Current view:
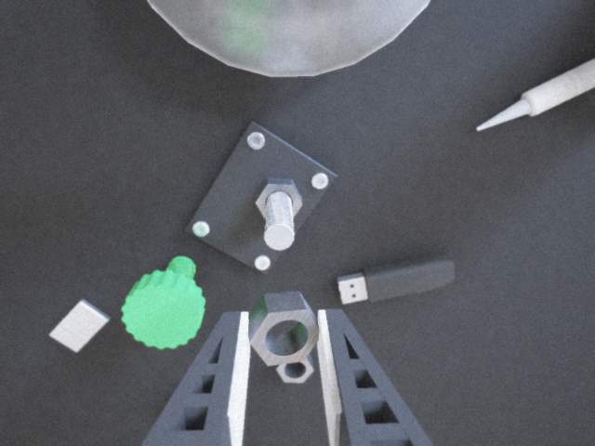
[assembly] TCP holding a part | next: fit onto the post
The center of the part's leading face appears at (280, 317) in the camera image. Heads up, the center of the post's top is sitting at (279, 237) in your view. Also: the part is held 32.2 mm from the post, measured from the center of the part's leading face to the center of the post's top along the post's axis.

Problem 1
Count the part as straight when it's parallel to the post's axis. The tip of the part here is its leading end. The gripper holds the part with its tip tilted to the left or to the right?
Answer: The tip is tilted to the left.
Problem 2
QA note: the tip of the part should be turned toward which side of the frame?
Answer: Right
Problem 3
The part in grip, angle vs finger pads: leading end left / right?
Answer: left
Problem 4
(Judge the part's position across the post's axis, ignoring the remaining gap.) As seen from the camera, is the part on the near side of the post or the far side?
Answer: far
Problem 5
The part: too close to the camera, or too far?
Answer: Too far
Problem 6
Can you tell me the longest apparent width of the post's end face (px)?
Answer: 29
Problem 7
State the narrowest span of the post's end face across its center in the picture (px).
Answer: 26
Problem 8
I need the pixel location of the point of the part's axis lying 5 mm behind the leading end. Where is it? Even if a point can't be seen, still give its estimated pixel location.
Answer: (284, 329)
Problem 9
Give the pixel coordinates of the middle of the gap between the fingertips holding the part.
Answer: (283, 329)
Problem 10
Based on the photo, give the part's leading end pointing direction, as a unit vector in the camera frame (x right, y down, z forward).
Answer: [-0.22, -0.40, 0.89]
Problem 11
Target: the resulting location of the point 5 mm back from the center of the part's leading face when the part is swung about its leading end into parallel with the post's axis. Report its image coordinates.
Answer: (280, 329)
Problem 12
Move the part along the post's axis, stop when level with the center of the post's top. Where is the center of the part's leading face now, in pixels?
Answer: (279, 259)
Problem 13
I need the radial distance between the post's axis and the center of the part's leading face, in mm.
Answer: 8
